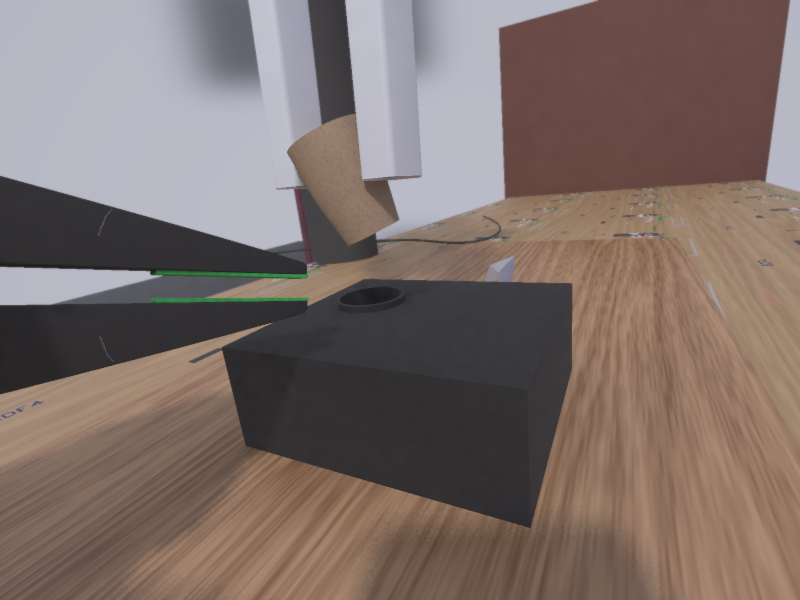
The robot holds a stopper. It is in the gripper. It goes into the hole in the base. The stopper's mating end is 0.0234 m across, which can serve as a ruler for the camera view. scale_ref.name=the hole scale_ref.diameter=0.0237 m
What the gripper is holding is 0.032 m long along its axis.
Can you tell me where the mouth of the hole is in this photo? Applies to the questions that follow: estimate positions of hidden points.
(370, 295)
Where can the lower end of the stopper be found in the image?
(373, 232)
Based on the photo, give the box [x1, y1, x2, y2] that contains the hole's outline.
[339, 287, 401, 305]
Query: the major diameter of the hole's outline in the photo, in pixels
62 px
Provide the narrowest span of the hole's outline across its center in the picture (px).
16 px
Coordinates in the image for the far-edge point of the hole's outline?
(370, 288)
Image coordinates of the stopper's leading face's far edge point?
(374, 231)
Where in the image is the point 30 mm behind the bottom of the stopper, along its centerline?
(328, 142)
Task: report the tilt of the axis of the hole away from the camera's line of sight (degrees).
75 degrees
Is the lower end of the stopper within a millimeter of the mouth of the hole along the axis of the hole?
no
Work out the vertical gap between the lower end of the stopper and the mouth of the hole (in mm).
25.9 mm
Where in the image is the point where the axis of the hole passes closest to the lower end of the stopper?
(361, 227)
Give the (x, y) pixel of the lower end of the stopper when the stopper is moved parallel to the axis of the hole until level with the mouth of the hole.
(383, 310)
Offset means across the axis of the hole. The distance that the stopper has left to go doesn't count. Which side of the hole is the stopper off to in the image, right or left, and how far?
Right, 3.8 mm
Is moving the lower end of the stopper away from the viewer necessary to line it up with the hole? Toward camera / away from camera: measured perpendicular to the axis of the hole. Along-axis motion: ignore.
yes
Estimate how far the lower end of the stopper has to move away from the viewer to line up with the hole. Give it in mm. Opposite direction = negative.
20.3
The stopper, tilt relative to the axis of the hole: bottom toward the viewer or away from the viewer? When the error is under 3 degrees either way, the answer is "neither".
toward
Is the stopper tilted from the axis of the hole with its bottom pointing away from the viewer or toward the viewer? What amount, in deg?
toward, 5 degrees
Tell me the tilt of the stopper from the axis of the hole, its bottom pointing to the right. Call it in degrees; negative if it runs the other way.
20
